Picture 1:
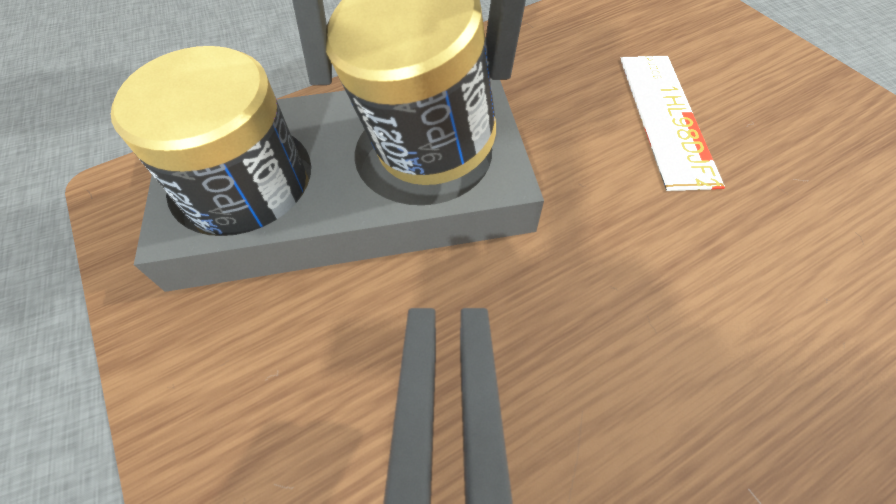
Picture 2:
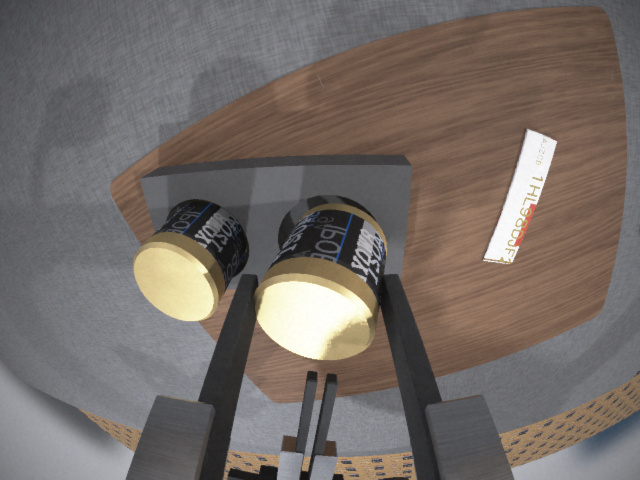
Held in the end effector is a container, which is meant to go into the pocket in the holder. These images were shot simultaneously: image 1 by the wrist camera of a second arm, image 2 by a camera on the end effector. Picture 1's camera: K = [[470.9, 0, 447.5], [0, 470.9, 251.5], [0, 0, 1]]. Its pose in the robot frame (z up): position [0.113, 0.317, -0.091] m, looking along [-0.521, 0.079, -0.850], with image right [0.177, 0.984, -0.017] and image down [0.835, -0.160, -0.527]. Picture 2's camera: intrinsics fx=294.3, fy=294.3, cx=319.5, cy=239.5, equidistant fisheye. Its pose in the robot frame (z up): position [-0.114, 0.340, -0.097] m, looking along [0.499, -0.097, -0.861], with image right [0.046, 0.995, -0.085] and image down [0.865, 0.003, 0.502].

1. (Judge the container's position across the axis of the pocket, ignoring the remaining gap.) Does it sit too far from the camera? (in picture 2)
No.

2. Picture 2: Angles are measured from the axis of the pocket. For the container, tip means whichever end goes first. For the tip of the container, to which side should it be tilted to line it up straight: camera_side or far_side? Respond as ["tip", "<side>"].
["tip", "far_side"]

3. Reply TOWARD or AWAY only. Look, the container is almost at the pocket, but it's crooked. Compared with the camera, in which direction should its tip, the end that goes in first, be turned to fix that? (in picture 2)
AWAY

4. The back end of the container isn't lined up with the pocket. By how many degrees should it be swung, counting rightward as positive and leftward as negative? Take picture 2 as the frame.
+9°
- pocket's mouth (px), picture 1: [423, 150]
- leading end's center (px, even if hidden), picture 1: [435, 136]
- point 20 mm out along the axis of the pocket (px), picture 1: [420, 114]
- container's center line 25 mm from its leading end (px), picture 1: [422, 93]
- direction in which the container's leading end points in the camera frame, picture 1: [0.17, 0.44, 0.88]
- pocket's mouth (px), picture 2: [329, 243]
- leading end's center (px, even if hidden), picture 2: [339, 244]
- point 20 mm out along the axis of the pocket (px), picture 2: [327, 264]
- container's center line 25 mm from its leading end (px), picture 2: [329, 273]
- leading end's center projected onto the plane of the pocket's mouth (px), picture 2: [340, 240]
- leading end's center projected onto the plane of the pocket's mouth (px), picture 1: [436, 144]

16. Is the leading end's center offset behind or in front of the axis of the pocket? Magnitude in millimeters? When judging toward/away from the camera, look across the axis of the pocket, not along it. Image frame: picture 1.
3.1 mm behind
